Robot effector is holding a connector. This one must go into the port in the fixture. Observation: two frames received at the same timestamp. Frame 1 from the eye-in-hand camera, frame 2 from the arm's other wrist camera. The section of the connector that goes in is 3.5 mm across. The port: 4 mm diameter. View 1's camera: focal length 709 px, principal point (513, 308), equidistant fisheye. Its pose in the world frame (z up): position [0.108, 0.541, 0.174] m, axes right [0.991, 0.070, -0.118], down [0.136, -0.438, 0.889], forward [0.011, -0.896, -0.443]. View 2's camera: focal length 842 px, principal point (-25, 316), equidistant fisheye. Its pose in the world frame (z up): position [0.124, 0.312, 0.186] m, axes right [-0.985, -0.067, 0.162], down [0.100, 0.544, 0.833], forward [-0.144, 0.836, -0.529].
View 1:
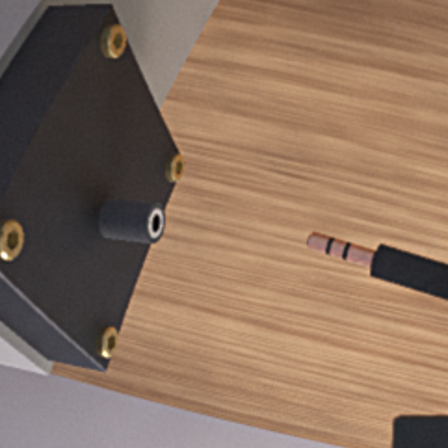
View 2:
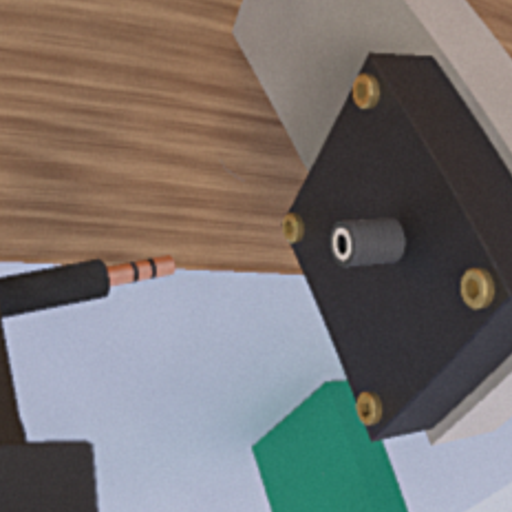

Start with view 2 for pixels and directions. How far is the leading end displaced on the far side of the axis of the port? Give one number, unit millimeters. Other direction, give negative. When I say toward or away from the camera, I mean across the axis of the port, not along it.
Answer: 1.1
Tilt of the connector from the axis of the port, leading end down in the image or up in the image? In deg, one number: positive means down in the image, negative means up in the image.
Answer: -5
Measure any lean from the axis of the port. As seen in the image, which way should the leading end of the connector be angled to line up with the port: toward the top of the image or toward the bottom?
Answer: bottom
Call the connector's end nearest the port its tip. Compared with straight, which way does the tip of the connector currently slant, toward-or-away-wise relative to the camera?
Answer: Away from the camera
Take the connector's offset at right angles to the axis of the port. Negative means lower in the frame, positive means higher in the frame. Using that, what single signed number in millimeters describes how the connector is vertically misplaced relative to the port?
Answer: -1.1 mm
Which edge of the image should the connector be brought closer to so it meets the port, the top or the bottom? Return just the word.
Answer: top
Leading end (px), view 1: (309, 239)
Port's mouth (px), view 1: (155, 223)
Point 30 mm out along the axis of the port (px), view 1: (286, 239)
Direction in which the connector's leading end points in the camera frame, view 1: [-0.95, -0.30, 0.00]
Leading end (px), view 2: (172, 264)
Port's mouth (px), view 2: (342, 244)
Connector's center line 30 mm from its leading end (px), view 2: (12, 295)
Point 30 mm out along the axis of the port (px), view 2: (200, 255)
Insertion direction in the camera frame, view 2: [0.98, -0.10, 0.14]
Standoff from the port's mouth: 35.1 mm
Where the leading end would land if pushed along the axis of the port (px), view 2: (339, 250)
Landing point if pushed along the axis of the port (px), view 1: (152, 220)
